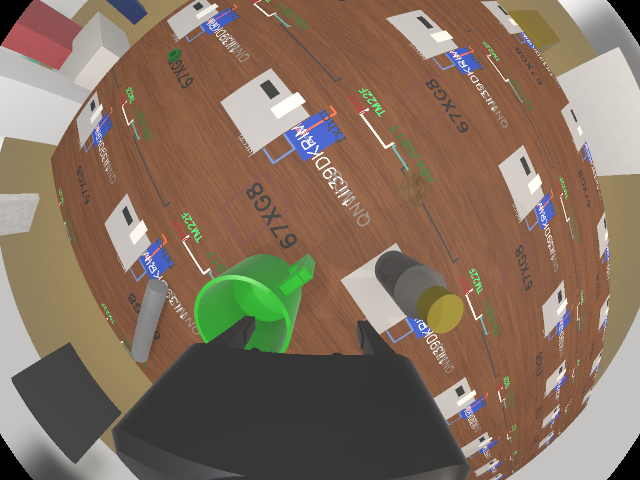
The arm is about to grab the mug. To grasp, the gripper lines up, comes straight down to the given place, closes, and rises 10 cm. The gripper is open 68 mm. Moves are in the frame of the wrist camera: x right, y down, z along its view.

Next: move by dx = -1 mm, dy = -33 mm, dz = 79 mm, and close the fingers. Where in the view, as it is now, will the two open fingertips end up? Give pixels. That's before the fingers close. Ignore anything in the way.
(274, 263) and (343, 265)

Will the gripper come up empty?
Yes.

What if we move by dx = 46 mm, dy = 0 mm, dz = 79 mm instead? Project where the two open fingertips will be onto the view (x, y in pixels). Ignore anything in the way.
(322, 296) and (389, 296)

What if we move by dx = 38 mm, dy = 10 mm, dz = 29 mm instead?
(312, 323) and (396, 322)
